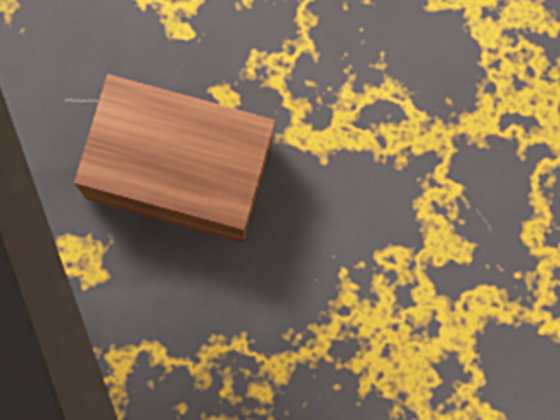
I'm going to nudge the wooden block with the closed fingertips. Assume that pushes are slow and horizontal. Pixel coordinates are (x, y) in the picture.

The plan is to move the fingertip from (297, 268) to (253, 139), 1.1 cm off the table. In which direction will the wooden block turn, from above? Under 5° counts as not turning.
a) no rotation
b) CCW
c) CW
b
